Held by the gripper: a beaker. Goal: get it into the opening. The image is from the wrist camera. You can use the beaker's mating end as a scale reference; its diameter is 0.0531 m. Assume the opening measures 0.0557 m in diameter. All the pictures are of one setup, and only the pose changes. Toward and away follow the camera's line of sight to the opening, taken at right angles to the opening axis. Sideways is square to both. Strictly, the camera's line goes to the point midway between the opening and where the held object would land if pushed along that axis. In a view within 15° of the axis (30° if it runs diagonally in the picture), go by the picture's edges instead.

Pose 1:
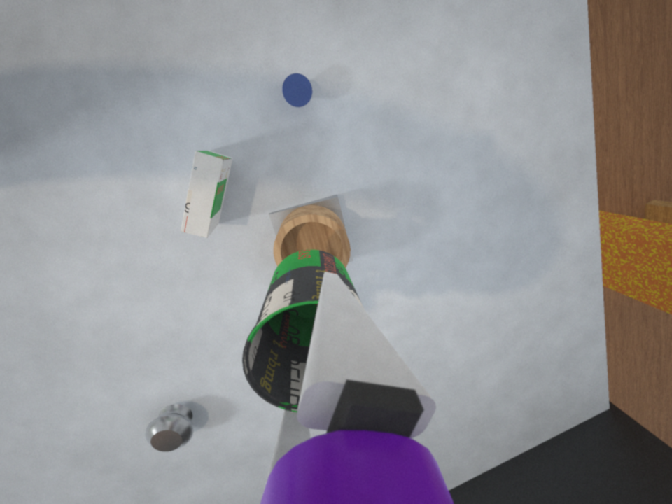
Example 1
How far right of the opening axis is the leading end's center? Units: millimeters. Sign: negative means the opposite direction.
0

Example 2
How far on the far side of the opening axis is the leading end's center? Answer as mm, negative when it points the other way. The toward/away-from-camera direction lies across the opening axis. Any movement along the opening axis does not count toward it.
0

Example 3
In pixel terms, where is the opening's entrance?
(312, 252)

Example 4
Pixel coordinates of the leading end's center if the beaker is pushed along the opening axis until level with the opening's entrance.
(312, 252)

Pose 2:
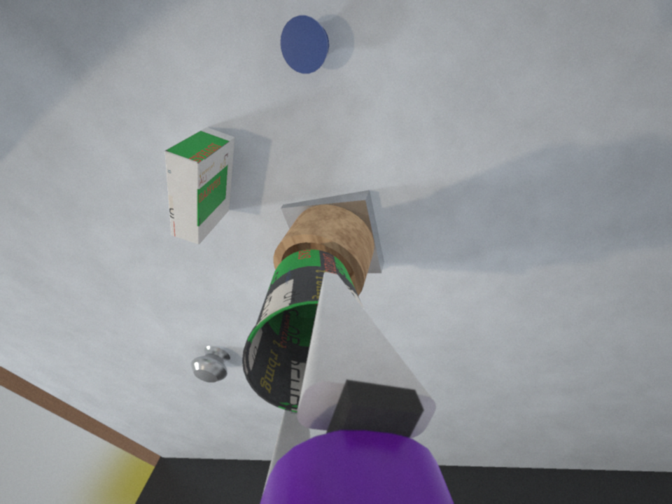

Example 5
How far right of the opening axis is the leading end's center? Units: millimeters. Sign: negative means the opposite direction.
0

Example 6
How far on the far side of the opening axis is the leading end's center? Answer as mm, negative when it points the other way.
0

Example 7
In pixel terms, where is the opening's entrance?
(317, 273)

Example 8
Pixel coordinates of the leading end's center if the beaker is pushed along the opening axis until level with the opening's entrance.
(317, 273)

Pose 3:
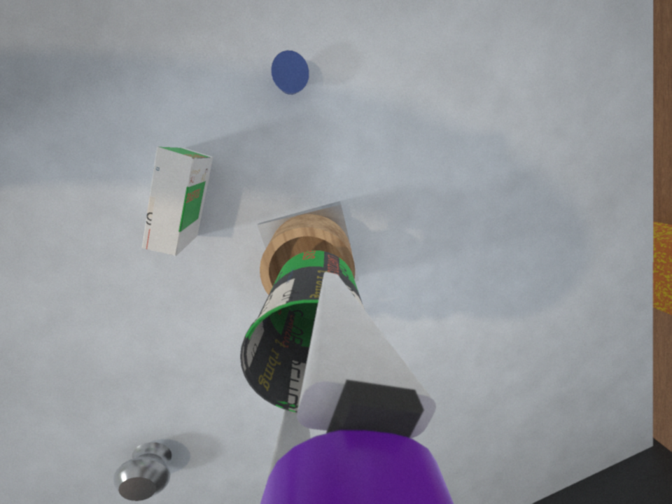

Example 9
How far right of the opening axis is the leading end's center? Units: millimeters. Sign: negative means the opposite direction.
7

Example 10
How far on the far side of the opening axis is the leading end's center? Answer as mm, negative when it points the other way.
4

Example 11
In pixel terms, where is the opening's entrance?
(307, 273)

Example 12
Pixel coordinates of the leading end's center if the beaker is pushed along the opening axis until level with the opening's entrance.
(316, 279)

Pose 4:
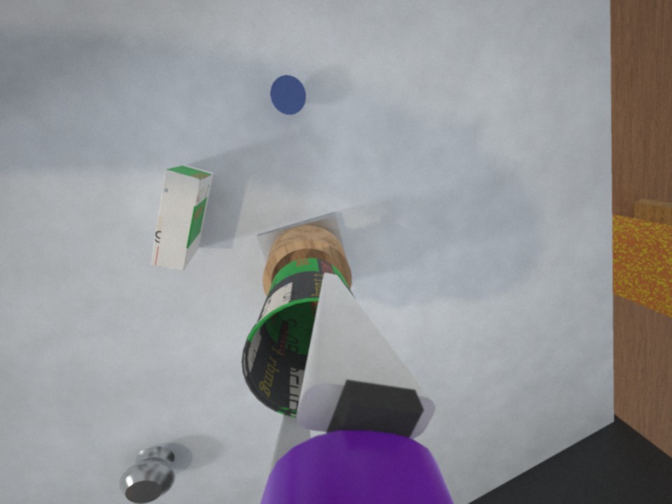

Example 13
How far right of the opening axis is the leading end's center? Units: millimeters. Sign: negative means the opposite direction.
1

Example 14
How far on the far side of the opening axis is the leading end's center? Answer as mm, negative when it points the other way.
-3

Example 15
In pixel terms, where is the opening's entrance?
(307, 282)

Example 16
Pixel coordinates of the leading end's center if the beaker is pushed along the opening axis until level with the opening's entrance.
(308, 278)

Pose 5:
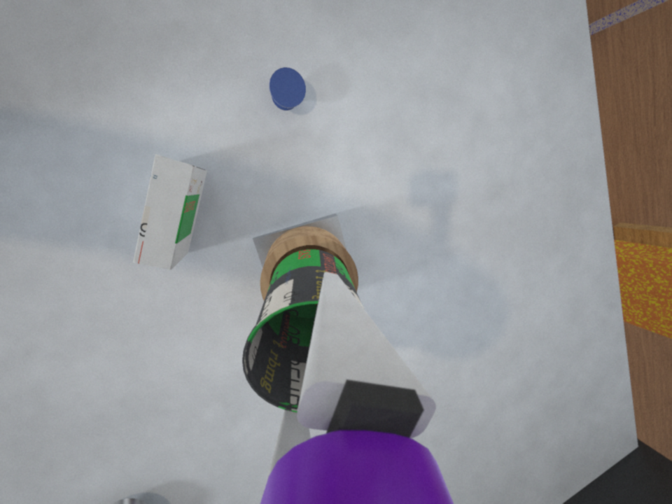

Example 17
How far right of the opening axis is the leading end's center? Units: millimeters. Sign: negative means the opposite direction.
0

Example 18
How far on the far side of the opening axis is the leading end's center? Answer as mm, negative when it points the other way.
0

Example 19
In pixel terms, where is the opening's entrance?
(310, 283)

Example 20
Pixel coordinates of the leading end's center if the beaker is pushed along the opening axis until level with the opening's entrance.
(310, 283)

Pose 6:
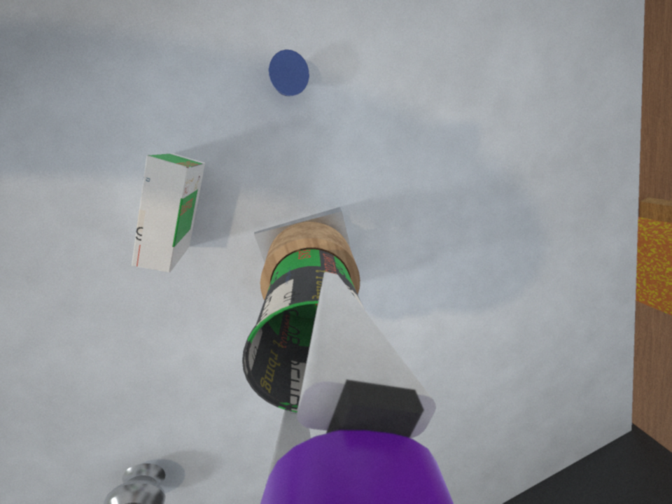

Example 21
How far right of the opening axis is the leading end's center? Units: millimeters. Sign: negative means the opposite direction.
0

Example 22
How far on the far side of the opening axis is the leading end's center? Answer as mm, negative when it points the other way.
0

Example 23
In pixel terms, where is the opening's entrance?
(311, 285)

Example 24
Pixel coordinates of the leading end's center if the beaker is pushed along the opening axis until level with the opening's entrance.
(311, 285)

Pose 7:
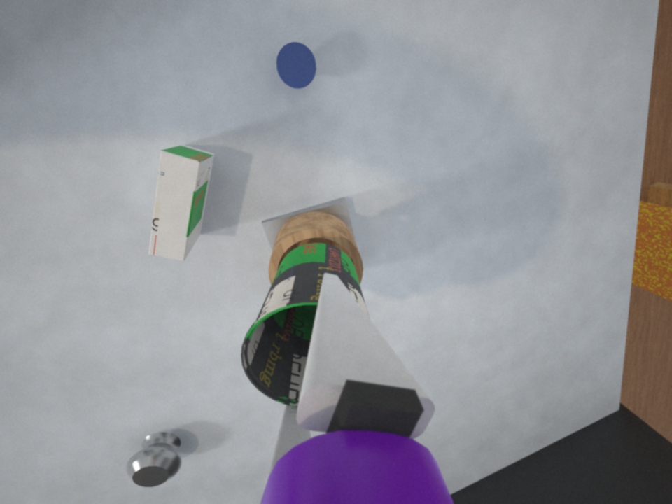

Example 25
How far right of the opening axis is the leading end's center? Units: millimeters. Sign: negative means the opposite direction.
0

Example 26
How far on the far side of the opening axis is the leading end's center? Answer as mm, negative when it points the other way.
-3

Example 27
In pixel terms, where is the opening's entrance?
(316, 273)

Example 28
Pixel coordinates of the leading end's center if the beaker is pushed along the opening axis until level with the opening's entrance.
(316, 269)

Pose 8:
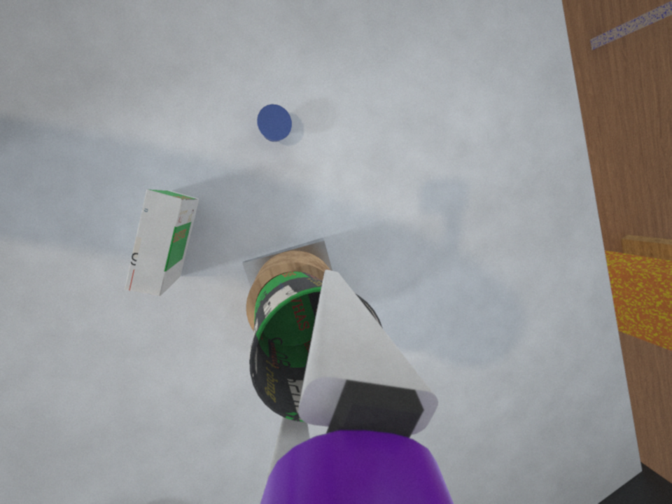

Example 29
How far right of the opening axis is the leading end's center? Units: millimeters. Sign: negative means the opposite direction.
0

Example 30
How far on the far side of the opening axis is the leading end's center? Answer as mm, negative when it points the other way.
-3

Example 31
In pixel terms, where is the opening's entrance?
(294, 308)

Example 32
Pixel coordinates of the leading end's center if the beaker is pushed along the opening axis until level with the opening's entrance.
(294, 304)
